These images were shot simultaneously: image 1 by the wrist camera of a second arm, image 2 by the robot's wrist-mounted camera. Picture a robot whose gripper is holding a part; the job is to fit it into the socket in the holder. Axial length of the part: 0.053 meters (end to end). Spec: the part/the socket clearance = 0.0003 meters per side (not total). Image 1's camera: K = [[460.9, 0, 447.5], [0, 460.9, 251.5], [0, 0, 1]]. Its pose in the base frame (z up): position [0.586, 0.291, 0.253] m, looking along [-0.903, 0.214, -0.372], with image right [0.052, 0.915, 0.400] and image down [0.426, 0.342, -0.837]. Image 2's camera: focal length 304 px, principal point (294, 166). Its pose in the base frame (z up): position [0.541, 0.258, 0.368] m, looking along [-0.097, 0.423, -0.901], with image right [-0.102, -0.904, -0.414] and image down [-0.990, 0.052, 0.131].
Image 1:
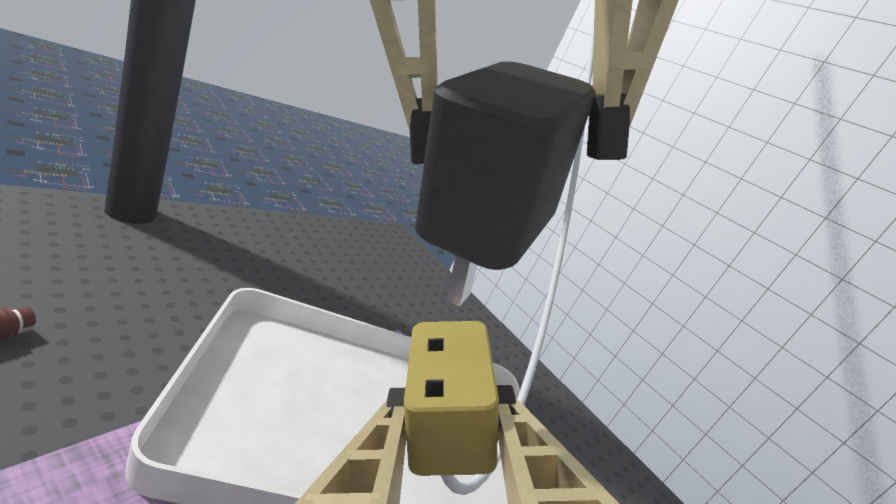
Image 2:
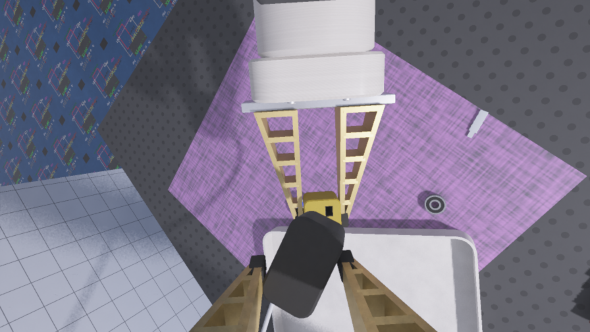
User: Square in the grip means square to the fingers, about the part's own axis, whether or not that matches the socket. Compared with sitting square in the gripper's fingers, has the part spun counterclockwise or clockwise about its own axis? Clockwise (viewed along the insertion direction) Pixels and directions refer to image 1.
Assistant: Clockwise
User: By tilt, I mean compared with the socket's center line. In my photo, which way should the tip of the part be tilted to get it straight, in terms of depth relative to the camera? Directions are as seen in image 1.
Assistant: Toward the camera
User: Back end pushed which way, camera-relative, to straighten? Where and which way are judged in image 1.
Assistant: Away from the camera.
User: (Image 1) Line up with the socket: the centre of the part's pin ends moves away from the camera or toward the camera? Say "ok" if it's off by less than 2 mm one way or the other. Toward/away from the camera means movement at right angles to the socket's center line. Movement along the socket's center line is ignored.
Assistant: ok
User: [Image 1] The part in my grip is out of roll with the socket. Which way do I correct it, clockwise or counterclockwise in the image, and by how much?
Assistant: Counterclockwise, by 28°.
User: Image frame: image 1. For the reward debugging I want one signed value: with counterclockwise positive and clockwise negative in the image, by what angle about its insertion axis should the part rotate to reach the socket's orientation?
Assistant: 28°
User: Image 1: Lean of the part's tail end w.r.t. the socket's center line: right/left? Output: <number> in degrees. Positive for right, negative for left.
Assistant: 10
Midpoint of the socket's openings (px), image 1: (435, 364)
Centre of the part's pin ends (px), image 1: (475, 277)
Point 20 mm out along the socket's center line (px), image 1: (433, 305)
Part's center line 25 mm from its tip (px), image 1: (495, 199)
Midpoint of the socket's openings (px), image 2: (329, 226)
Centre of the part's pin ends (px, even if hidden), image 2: (315, 244)
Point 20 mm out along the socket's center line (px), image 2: (333, 237)
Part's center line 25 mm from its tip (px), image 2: (309, 253)
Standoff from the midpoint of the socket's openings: 28.4 mm
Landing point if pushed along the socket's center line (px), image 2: (312, 227)
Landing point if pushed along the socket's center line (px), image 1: (475, 363)
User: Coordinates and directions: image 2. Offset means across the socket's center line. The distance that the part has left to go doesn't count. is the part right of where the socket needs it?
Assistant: no
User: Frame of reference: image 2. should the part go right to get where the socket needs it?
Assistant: yes
